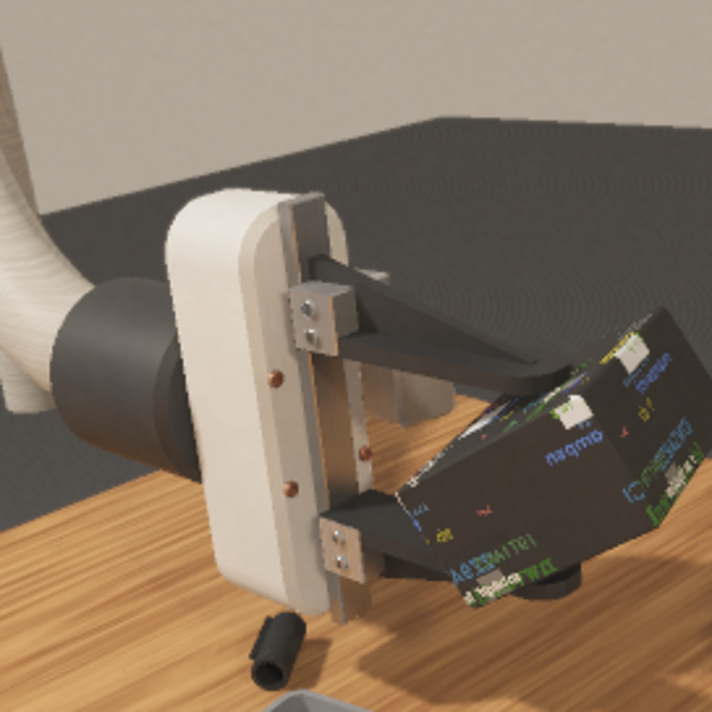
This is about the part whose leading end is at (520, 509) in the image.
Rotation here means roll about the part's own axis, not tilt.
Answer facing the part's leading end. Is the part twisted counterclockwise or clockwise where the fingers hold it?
counterclockwise

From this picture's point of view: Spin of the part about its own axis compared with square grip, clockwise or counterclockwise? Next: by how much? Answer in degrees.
31° counterclockwise

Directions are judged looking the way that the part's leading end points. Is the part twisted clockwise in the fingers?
yes

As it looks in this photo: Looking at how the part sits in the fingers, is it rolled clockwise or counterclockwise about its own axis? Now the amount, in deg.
31° counterclockwise
